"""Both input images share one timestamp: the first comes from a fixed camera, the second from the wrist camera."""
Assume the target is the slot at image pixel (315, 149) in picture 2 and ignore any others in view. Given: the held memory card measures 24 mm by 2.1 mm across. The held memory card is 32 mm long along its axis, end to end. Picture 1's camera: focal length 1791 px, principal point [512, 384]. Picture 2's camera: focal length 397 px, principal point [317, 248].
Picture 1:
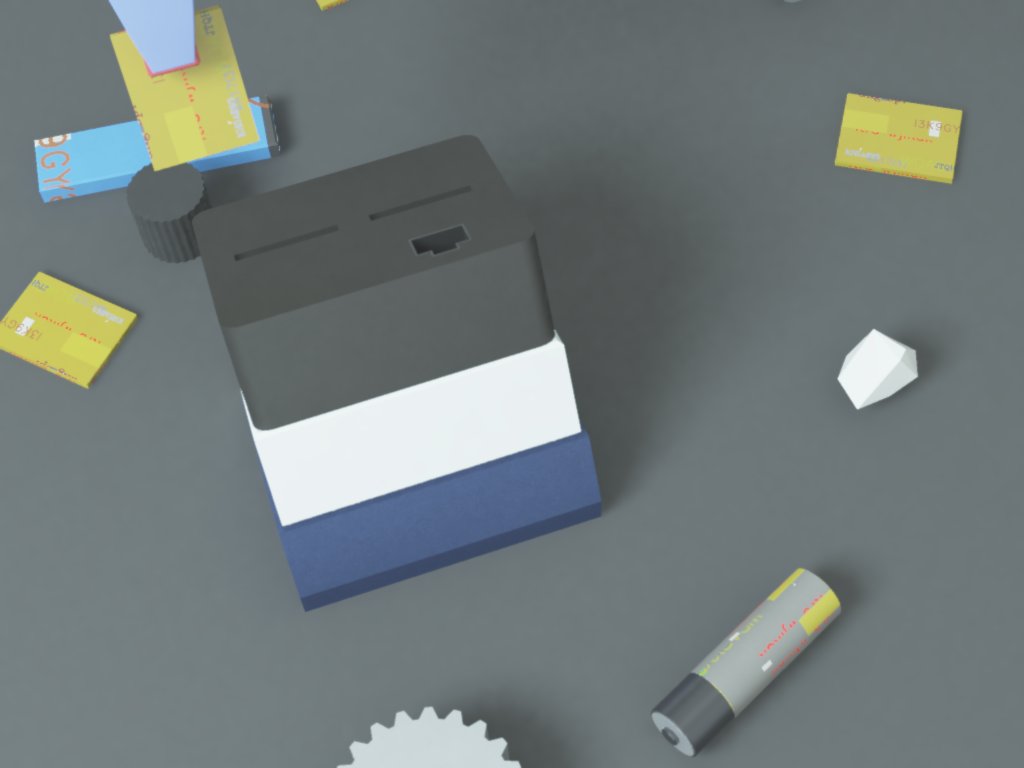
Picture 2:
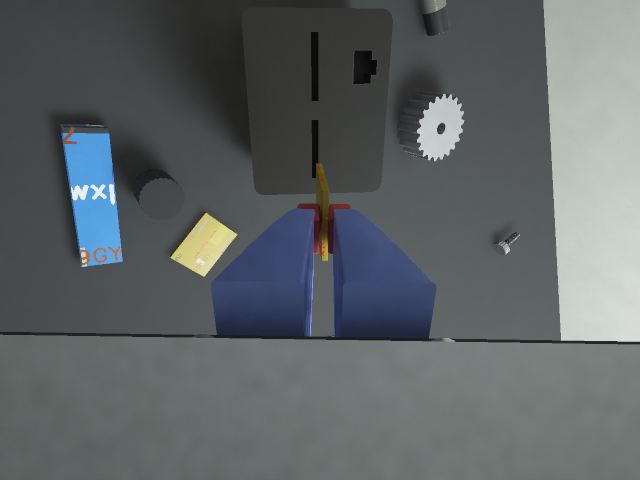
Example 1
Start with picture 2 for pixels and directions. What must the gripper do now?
Shift the held memory card 1 mm right and 11 mm up in the image. Then slide it straight in.

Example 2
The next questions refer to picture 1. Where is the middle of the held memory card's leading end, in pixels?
[207, 154]

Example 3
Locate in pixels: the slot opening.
[286, 242]

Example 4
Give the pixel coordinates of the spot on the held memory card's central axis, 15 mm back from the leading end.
[188, 93]

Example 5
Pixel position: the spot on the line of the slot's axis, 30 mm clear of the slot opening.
[252, 127]

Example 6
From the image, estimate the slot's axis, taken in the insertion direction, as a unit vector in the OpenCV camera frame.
[0.18, 0.80, 0.57]

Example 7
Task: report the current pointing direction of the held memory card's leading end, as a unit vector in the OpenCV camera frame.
[0.18, 0.82, 0.55]

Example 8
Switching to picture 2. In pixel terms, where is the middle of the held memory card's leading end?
[318, 194]

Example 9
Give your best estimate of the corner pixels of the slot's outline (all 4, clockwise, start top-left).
[311, 120], [318, 120], [318, 177], [312, 178]

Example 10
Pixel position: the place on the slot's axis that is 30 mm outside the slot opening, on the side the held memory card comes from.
[321, 167]

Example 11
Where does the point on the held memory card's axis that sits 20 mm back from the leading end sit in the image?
[322, 213]

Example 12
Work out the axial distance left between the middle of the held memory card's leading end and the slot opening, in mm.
26

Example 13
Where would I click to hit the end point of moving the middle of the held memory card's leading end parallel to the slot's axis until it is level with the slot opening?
[313, 175]

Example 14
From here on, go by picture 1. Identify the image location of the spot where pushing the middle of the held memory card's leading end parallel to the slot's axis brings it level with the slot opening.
[238, 255]
